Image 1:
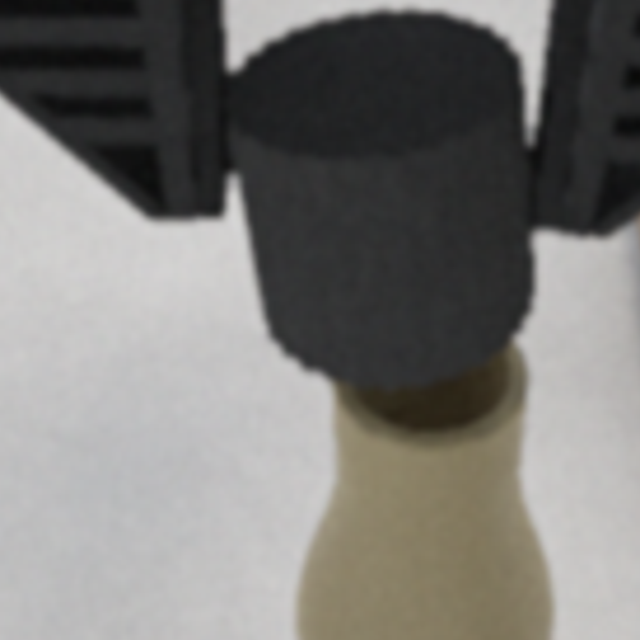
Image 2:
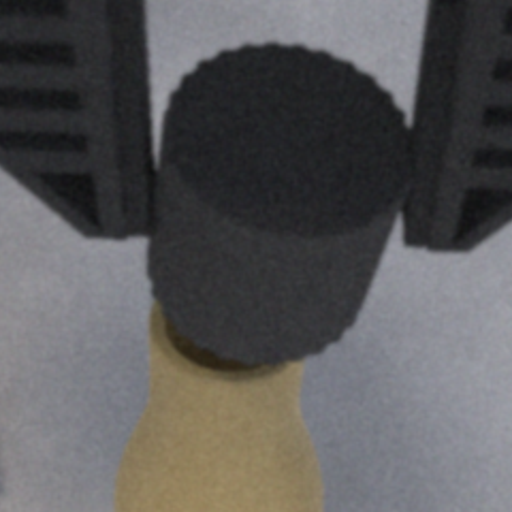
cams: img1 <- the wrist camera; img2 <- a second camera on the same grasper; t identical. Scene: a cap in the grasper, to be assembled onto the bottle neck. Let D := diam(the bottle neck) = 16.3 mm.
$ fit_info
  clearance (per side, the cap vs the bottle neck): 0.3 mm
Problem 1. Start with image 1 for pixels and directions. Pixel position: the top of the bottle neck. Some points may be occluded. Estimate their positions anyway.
(429, 370)
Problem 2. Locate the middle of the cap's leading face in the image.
(399, 296)
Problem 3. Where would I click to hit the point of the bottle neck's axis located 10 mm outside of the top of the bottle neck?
(431, 280)
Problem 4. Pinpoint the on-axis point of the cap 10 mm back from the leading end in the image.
(386, 189)
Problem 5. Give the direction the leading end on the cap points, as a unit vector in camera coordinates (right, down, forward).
[0.11, 0.76, 0.65]
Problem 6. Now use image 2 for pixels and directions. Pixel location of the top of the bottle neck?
(228, 320)
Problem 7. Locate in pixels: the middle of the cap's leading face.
(257, 270)
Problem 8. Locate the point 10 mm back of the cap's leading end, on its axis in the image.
(273, 205)
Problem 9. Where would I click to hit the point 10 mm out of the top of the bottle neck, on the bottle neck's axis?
(232, 252)
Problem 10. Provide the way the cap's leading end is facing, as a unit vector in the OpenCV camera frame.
[-0.15, 0.51, 0.84]
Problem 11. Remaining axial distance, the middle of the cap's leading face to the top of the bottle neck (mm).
8 mm
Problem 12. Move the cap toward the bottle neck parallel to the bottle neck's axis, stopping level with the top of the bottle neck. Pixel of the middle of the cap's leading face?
(253, 323)
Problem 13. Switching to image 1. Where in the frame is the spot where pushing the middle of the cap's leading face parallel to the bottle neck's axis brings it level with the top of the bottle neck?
(399, 368)
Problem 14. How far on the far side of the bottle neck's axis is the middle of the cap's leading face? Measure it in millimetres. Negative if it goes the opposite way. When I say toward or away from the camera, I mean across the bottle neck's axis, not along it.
0
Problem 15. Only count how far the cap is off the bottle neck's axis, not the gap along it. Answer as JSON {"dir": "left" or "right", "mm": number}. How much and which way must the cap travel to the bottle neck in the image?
{"dir": "right", "mm": 2}
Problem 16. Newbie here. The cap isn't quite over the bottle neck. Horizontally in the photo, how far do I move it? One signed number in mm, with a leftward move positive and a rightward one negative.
-2 mm
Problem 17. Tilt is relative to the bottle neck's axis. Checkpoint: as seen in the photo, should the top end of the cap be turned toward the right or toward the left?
right
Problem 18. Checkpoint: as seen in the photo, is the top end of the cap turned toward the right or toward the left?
left
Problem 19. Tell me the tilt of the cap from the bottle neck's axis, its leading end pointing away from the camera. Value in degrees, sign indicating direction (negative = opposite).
-6
